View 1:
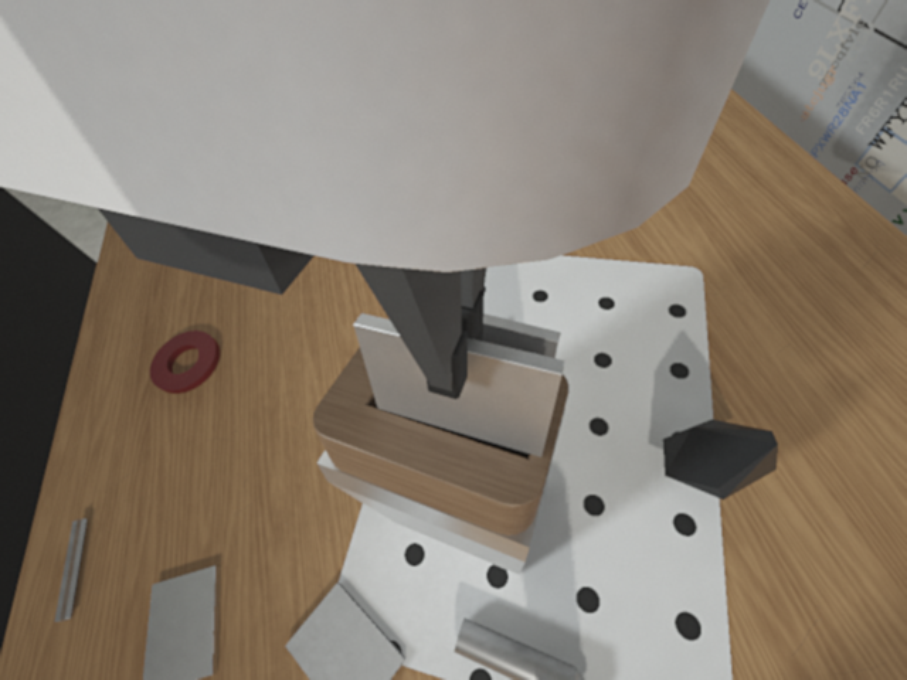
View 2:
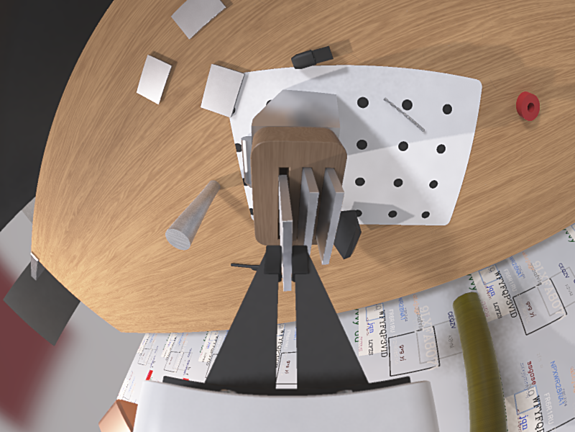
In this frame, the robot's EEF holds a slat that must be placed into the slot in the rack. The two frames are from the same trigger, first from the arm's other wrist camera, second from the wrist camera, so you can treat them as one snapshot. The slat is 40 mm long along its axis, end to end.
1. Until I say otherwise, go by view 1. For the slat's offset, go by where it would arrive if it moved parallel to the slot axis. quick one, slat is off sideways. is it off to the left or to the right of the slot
to the right
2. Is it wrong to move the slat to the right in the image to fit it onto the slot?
Yes
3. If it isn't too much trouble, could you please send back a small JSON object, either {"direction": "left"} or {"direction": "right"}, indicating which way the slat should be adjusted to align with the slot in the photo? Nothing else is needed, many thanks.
{"direction": "left"}
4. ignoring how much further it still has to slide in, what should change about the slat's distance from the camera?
make it farther
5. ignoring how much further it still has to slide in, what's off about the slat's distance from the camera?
it's too close
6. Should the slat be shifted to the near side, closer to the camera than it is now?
No
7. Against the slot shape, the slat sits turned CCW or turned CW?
CCW
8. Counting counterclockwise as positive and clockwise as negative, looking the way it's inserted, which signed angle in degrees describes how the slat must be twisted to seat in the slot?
-2.1°
